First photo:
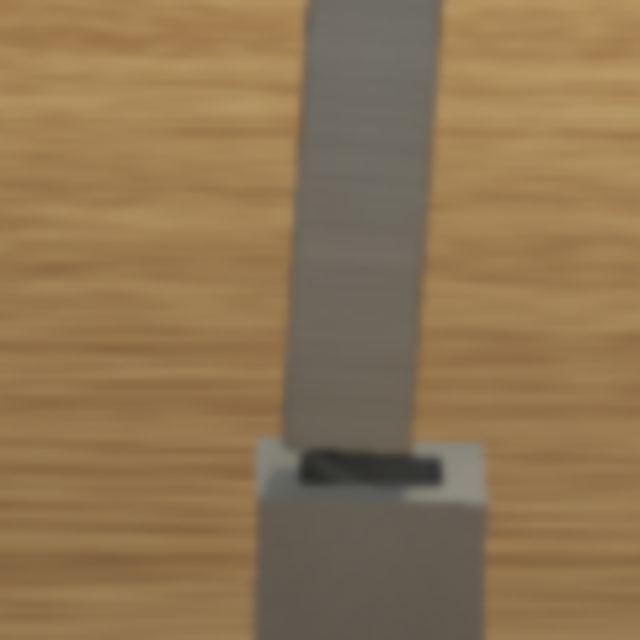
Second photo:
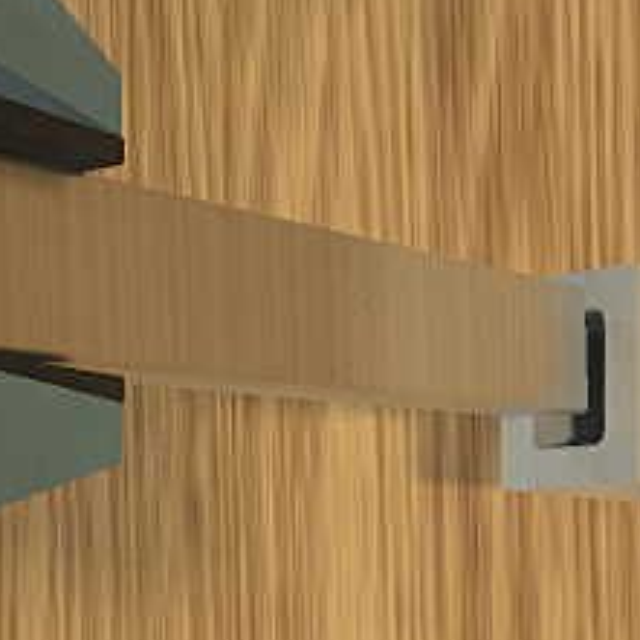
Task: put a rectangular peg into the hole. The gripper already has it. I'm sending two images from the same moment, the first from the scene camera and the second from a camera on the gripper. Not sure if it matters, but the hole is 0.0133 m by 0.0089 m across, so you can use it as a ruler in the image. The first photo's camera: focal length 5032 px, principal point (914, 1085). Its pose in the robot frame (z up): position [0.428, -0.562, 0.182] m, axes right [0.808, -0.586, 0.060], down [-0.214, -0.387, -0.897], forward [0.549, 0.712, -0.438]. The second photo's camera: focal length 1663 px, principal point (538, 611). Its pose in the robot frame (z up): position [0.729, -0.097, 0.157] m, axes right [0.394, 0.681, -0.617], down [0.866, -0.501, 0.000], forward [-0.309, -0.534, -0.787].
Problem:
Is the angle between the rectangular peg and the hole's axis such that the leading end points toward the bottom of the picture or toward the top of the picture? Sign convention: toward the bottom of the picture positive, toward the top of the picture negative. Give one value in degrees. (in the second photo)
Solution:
-1
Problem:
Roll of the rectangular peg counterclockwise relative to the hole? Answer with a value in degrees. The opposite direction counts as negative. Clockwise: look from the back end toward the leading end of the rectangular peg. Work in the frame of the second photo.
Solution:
0
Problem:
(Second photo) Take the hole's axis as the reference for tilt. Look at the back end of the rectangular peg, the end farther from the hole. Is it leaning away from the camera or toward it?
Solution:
Toward it
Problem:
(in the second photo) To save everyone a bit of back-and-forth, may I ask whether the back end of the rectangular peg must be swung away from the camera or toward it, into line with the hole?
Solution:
Away
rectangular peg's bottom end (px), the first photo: (345, 447)
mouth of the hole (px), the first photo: (370, 470)
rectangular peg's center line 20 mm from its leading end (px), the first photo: (359, 234)
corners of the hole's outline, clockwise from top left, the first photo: (300, 452), (440, 456), (442, 487), (299, 484)
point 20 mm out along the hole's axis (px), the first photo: (373, 263)
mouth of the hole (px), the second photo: (566, 380)
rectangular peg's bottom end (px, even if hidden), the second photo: (554, 353)
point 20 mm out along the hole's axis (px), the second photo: (434, 356)
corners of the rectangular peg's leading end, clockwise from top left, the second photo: (523, 300), (582, 293), (585, 407), (526, 412)
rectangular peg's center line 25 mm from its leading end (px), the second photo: (408, 330)
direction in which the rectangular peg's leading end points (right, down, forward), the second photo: [0.51, -0.05, 0.86]
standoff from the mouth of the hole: 2 mm
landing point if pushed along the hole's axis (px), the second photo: (567, 355)
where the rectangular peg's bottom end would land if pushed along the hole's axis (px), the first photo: (344, 469)
